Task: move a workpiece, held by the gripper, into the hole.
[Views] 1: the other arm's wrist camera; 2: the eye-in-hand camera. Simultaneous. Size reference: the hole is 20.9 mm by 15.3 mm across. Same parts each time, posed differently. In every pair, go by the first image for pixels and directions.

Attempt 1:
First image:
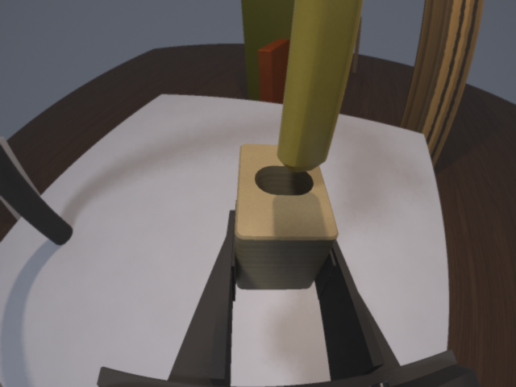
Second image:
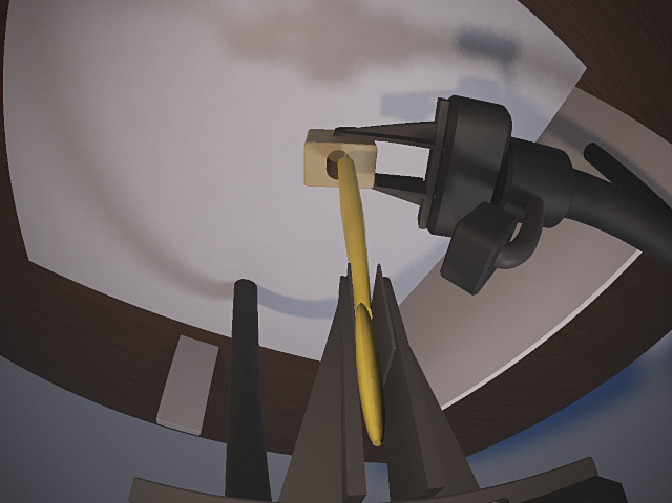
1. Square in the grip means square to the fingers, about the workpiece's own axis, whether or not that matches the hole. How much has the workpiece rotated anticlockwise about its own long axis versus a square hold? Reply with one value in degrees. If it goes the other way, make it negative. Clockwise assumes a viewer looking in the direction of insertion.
15
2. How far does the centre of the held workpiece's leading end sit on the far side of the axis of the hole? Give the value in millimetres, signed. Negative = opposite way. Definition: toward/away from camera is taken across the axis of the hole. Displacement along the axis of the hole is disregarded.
-4.0
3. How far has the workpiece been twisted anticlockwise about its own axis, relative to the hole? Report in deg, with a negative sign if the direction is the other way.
15

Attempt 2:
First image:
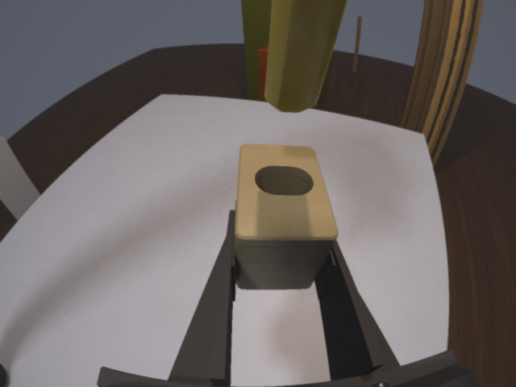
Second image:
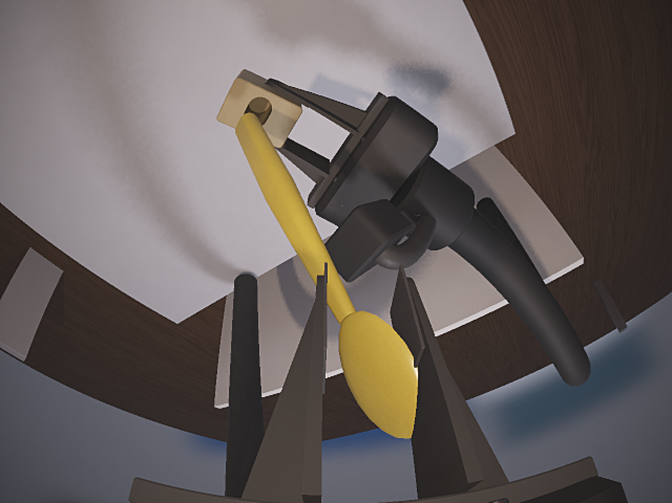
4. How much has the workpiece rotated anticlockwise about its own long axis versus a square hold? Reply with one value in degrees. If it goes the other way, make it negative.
-31
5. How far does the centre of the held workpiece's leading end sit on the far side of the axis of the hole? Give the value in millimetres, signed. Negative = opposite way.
5.5
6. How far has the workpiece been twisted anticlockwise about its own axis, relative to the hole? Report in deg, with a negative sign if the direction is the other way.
2

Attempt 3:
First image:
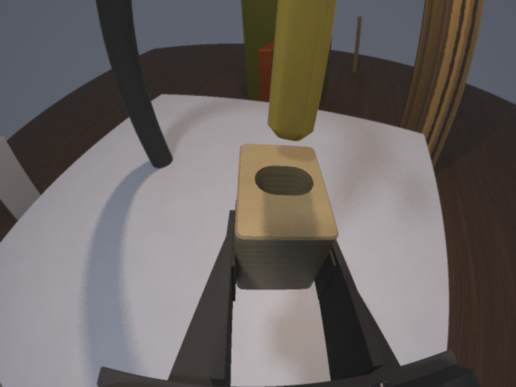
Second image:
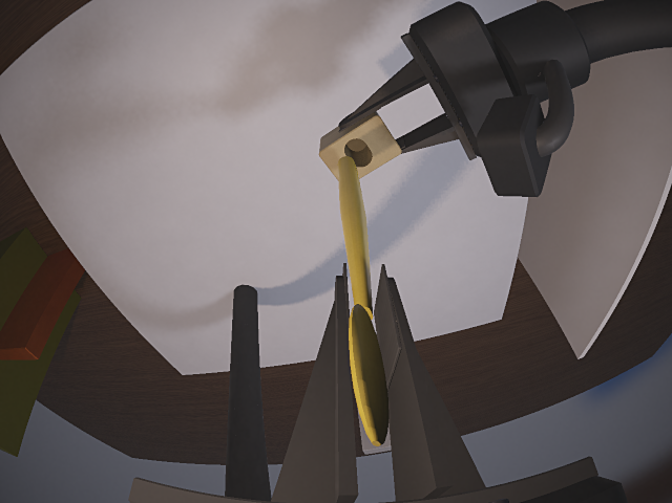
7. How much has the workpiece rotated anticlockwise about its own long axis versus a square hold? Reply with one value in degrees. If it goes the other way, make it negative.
24
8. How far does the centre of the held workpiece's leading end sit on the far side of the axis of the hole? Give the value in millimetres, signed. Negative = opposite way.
8.7
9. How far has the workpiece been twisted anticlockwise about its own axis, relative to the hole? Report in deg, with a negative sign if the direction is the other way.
-14
